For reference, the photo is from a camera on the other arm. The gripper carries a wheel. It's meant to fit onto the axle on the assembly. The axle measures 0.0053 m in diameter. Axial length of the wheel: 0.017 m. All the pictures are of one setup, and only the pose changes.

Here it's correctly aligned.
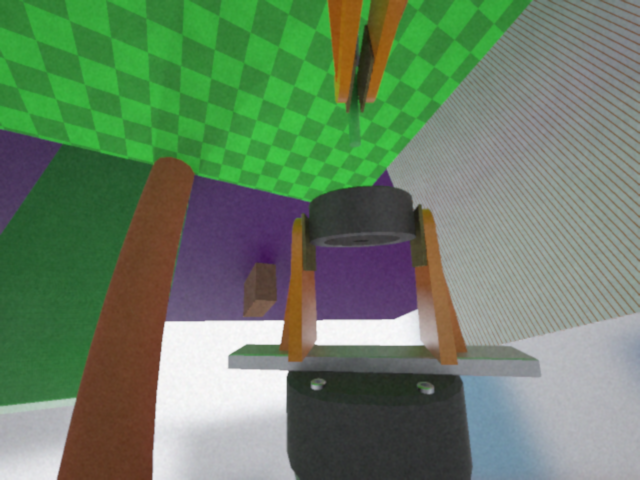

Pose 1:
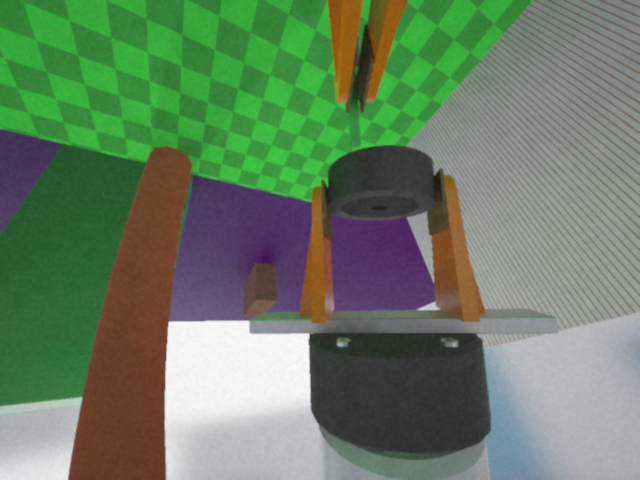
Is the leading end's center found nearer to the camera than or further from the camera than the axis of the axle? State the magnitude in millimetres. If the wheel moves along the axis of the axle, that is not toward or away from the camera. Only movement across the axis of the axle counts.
0 mm
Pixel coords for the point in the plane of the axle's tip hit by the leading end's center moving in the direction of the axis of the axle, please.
x=376, y=141
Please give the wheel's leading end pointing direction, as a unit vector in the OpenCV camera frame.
[0.02, -0.99, 0.17]

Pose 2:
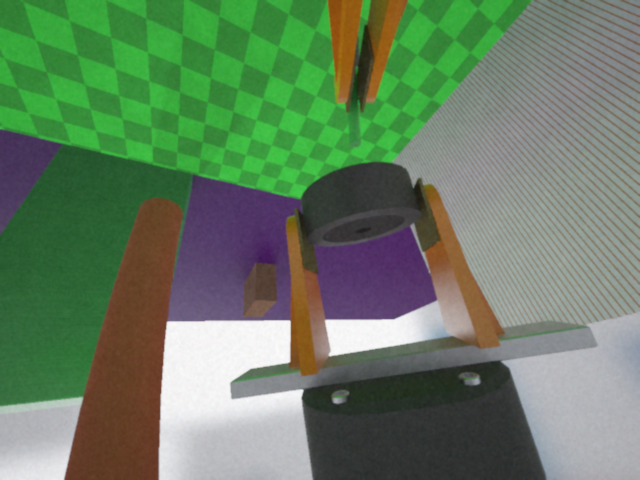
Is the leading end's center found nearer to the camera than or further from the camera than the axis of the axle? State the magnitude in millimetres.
8 mm nearer
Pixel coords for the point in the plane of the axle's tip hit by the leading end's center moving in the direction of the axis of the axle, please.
x=350, y=135
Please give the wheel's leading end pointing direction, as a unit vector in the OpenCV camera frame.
[-0.18, -0.95, 0.25]

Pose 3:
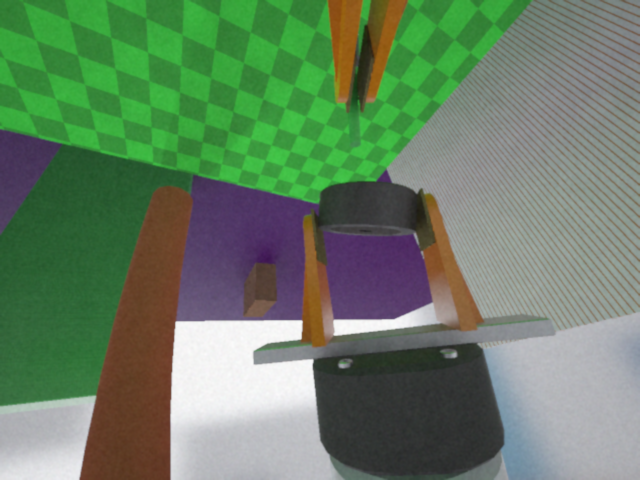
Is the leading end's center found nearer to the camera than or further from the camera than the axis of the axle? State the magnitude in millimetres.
7 mm further
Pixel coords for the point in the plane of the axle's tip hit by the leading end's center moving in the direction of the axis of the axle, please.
x=363, y=151
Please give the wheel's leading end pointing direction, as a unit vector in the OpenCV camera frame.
[0.06, -1.00, 0.07]

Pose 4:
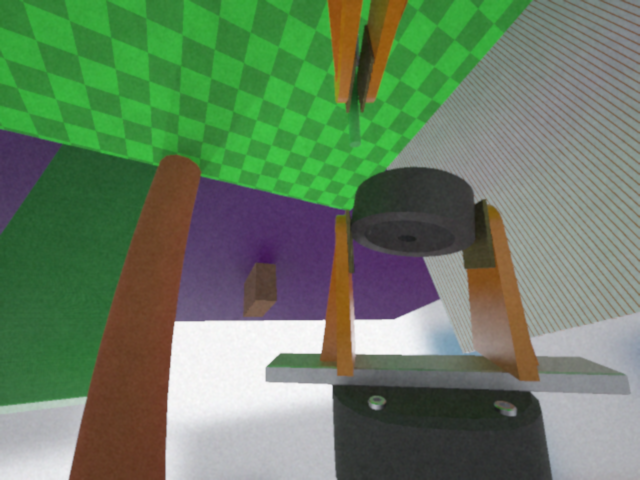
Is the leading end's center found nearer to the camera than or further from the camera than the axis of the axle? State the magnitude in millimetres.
3 mm nearer
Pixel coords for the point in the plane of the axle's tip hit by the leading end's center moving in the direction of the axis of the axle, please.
x=403, y=132
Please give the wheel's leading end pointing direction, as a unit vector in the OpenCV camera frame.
[0.18, -0.93, 0.33]

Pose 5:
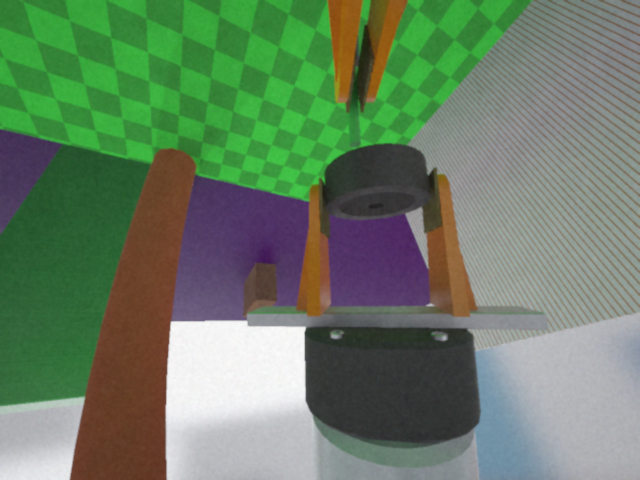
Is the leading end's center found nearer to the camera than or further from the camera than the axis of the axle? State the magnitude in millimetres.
2 mm further
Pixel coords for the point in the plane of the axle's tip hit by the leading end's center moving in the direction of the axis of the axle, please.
x=371, y=144
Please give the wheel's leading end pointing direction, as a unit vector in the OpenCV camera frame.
[-0.05, -0.98, 0.20]

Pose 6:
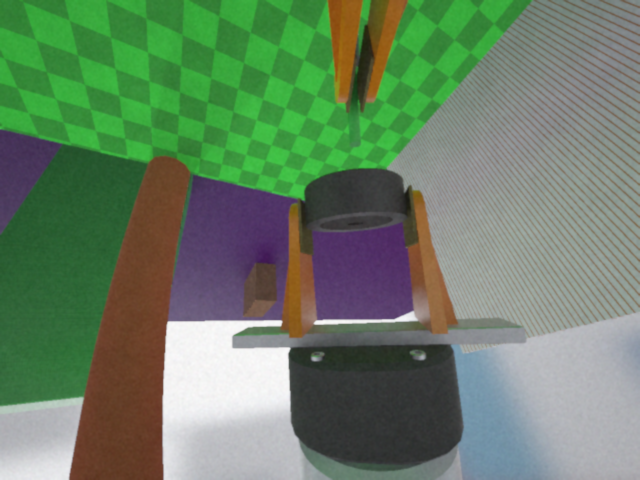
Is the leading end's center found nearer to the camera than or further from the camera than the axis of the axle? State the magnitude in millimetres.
2 mm further
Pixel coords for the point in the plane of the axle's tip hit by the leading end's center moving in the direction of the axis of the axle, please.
x=350, y=147
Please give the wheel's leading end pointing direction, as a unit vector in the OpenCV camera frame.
[-0.07, -0.99, 0.13]
